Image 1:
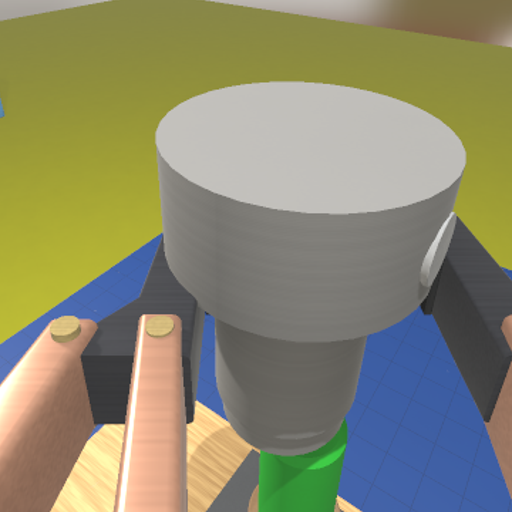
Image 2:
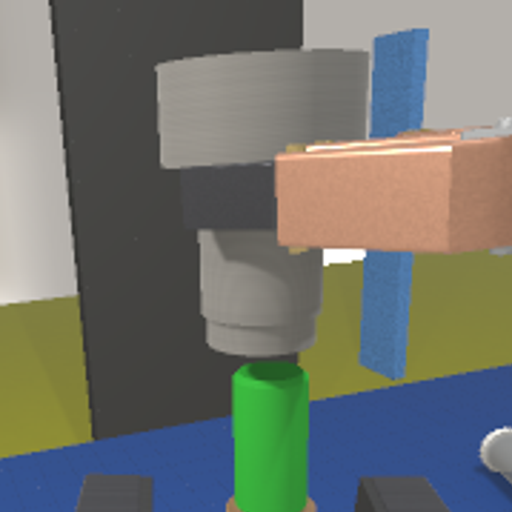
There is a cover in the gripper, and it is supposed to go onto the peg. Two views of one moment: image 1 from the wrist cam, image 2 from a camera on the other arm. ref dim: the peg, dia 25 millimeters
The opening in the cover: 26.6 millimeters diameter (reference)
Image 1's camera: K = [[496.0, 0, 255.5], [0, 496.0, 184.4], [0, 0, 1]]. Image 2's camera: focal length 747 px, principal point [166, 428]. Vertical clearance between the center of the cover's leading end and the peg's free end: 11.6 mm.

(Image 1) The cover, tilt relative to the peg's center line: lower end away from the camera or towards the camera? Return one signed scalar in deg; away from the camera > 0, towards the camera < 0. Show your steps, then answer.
If it were straight, the cover would be seen about 37° from end-on
It's seen about 37° from end-on
Its top leans 37 - 37 = 0°
=> 0
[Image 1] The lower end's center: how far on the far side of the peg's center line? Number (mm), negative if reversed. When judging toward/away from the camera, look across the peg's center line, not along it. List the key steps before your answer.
Image 1: lower end at [283, 396], peg at [304, 422]
Image 2: lower end at [261, 341], peg at [270, 370]
Let g be the gap along the axis, d the offset away from image 1's camera, and s the offset to the right in image 1
s ≈ -6.5 mm
In image 1 it looks 5.3 mm out along the axis: 0.57 g + 0.82 d + 0.03 s = 5.3
In image 2 it looks 9.2 mm out along the axis: 0.95 g + 0.19 d + 0.24 s = 9.2
Solving: g = 11.6 mm, d = -1.4 mm
=> -1.4
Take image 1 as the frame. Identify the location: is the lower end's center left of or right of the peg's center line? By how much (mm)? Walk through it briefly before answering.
Lower end at [283, 396], peg at [304, 422]
Gap along the axis ≈ 11.6 mm
Pushed straight on, it lands at [281, 422]
Its miss has a component of 22.9 px left
Scale that way ≈ 3.51 px/mm
Offset = 22.9 / 3.51 = 6.5 mm
=> 6.5 mm left
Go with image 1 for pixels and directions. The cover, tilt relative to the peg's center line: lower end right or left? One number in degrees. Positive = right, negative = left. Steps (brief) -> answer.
Lower end at [283, 396]
50 mm back along its center line: [296, 252]
If it were straight, that would be at [294, 252]
The difference has a component of 2.3 px right
At about 4.49 px/mm, that's 2.3 / 4.49 = 0.5 mm
Its top leans asin(0.5 / 50) = 1° that way, so its lower end points left
=> -1
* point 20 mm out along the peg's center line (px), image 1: [310, 375]
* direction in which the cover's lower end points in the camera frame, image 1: [-0.03, 0.86, 0.51]
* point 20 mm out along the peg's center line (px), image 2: [270, 310]
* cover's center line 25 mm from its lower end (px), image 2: [261, 261]
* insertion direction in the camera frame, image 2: [0.05, 0.92, 0.38]
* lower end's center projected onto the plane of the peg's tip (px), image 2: [261, 376]
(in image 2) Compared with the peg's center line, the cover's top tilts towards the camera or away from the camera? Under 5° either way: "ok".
ok
